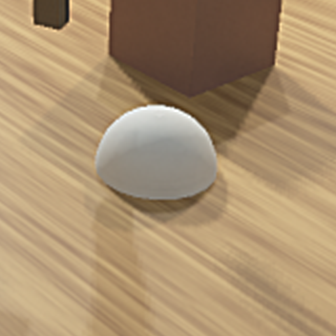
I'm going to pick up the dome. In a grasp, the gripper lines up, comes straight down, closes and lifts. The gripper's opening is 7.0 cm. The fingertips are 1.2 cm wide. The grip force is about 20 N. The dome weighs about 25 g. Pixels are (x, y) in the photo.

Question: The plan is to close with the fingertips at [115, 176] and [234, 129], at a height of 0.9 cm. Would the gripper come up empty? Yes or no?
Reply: No
